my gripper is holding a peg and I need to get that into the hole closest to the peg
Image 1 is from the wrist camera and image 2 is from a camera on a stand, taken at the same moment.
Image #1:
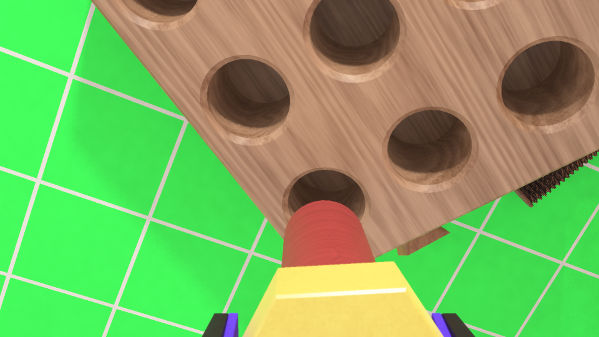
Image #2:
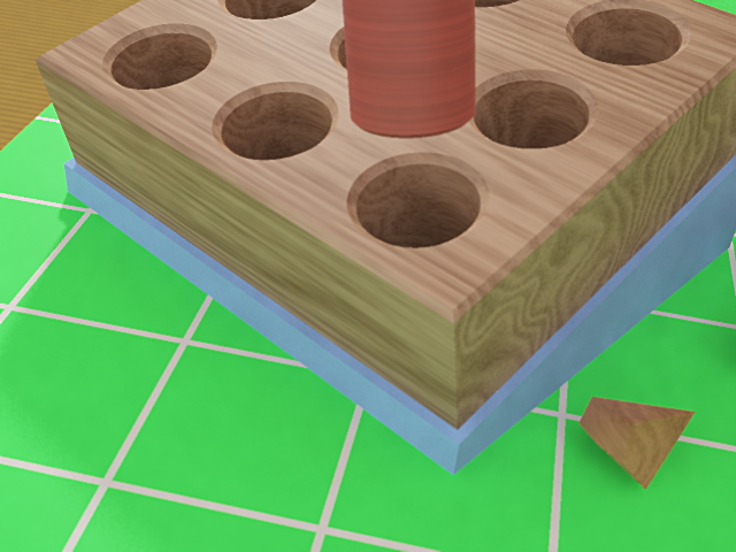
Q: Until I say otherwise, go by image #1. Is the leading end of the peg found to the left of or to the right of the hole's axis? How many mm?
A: 0.3 mm right

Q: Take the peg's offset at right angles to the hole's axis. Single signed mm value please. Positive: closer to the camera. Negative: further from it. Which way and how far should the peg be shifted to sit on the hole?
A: -1.0

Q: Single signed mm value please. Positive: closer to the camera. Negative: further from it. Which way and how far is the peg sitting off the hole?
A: 1.0

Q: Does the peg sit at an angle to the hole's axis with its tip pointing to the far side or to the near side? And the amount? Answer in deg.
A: 17.2° to the far side

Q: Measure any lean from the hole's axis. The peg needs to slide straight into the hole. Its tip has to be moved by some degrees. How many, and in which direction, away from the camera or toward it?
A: 17.2 degrees, toward the camera.

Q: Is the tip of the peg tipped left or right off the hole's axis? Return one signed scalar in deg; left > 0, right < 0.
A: 3.9

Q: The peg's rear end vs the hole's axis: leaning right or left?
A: right

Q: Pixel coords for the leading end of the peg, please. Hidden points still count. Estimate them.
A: (323, 238)

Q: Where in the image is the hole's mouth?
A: (326, 207)

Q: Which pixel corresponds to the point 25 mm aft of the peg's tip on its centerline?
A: (327, 263)

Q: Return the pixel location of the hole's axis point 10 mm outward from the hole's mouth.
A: (324, 221)

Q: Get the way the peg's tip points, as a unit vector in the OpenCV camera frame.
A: [0.00, -0.18, 0.98]

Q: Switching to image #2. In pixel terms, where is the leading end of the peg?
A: (412, 118)

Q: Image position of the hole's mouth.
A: (417, 197)

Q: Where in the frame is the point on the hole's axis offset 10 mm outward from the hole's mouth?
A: (415, 164)

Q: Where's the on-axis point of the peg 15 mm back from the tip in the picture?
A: (410, 49)

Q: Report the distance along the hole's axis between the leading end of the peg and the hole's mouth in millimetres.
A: 22.2 mm

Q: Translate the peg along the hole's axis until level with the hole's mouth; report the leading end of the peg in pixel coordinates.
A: (418, 194)

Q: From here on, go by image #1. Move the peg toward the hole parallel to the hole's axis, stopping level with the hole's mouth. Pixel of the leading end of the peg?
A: (327, 204)

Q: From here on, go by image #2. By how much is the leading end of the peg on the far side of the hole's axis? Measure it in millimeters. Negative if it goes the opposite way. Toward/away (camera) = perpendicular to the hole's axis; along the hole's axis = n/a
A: 1.0

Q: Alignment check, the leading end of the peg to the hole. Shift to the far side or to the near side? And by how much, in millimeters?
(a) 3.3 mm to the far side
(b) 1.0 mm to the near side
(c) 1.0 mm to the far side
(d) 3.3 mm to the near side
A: b
